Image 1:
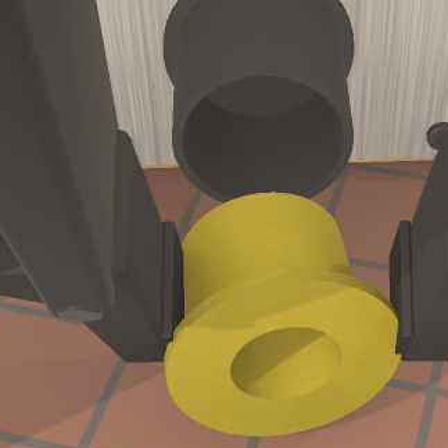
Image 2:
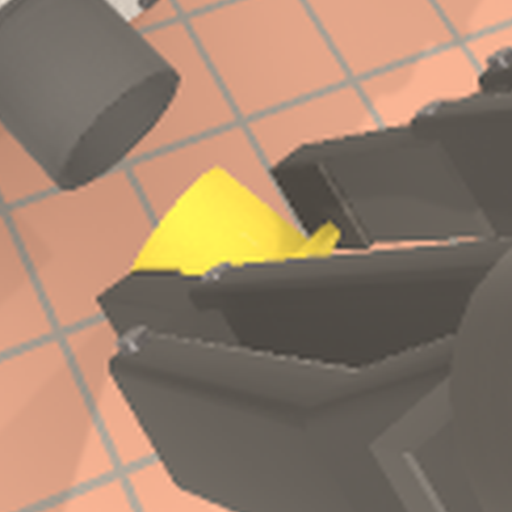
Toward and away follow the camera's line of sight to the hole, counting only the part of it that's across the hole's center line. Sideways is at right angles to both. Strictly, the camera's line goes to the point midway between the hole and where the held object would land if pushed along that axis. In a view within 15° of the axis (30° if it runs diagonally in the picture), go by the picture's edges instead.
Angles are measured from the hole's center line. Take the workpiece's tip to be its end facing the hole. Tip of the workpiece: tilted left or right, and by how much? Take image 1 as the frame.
Left by 7°
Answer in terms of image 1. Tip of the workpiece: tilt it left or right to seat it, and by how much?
Right by 7°
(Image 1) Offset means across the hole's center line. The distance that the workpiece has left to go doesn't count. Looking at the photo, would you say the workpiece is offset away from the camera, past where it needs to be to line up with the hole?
Yes
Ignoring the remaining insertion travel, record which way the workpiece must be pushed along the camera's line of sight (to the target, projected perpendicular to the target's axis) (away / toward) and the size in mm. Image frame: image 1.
Toward, 7.5 mm
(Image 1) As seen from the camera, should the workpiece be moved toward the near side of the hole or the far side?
near
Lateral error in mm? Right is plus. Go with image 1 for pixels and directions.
-1.0 mm
